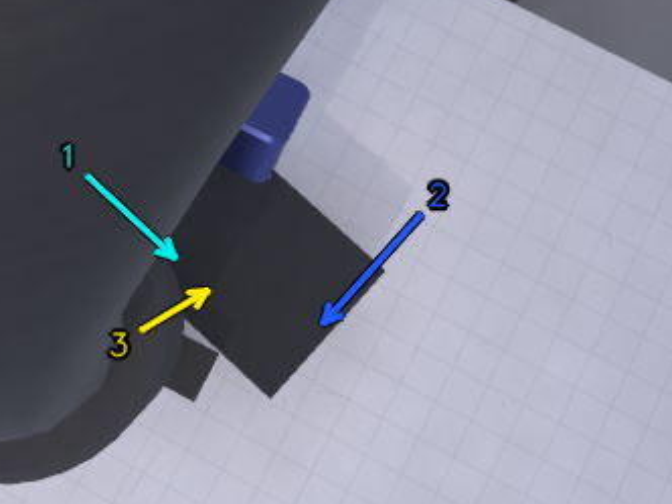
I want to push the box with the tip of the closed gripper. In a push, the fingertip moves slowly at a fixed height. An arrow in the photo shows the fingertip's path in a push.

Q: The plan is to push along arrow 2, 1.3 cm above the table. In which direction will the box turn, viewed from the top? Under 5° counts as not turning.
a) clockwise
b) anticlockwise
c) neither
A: a
